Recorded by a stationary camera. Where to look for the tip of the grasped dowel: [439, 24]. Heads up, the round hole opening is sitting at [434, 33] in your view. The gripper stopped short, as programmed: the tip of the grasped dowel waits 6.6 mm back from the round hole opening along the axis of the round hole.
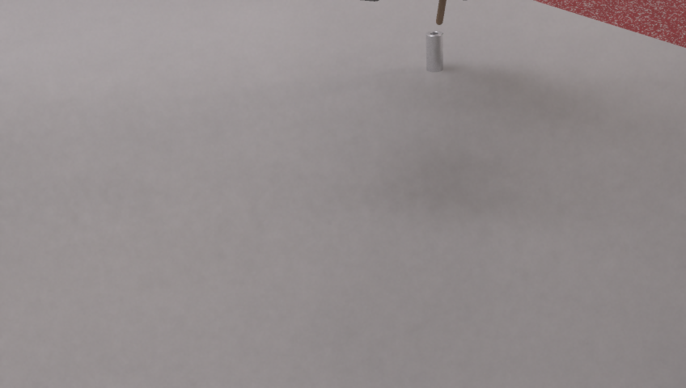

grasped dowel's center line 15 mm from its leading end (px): [441, 6]
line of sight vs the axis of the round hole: 72°
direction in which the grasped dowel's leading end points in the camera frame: [-0.05, 0.66, 0.75]
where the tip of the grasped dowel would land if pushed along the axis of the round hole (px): [439, 33]
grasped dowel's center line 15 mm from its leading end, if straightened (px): [438, 2]
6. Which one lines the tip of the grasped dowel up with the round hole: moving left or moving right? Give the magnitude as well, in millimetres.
left, 3.0 mm
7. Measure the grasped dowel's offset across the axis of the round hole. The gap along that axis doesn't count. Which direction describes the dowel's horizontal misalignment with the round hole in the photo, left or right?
Right
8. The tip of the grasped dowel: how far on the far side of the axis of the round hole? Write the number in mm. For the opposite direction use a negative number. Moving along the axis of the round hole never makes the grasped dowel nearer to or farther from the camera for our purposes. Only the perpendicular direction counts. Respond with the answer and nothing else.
-1.6
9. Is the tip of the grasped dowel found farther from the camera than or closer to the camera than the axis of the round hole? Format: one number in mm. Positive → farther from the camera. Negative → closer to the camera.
-1.6
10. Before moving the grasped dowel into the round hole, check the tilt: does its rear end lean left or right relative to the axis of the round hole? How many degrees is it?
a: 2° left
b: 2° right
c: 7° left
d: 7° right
d
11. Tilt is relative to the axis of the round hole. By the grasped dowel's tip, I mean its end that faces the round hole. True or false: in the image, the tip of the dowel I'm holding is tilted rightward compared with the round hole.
False
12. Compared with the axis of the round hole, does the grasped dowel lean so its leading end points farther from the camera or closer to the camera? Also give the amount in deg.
Unclear from this view: probably between 3° farther and 33° farther. I'd look again from closer, or from another side.
